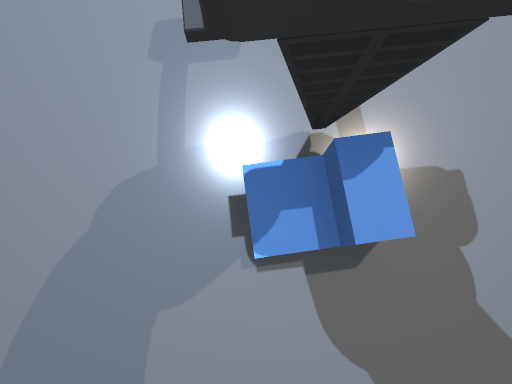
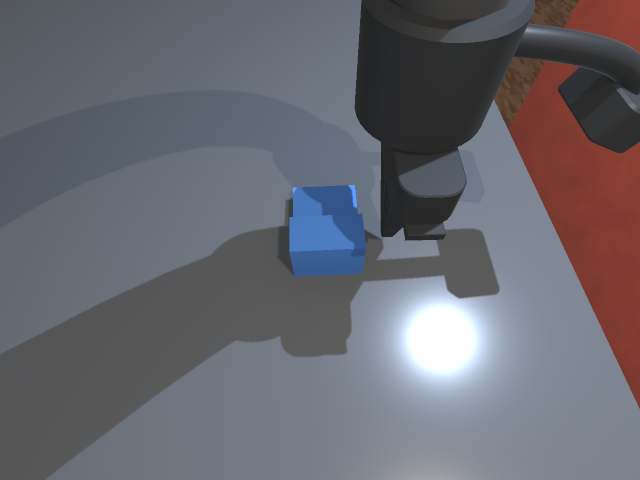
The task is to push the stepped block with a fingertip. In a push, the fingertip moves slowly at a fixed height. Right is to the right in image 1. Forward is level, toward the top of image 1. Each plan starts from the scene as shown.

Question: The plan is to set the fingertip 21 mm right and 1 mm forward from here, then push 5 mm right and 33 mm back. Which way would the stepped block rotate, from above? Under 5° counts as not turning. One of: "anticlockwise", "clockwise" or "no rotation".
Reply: clockwise

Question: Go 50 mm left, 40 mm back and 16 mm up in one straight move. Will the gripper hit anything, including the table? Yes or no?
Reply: No

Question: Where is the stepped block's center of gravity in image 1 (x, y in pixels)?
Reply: (330, 199)

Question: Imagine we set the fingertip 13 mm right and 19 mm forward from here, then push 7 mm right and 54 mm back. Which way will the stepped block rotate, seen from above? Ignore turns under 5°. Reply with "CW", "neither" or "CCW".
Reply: CW

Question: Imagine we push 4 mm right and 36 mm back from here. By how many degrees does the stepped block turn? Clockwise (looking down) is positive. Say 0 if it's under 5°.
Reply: 0

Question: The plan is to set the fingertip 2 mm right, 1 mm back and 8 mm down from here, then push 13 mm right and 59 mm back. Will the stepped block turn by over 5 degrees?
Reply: Yes

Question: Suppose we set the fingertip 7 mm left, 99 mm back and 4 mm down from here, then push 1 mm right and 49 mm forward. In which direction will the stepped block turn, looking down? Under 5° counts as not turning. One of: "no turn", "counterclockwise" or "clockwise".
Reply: clockwise

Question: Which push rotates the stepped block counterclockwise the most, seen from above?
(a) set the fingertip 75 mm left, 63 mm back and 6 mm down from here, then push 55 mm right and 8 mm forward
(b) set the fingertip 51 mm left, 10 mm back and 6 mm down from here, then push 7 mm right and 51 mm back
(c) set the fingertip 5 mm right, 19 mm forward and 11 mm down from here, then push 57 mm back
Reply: (b)

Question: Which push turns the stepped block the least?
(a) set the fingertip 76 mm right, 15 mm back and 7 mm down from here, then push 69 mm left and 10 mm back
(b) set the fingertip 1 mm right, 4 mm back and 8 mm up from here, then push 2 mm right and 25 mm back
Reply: (b)
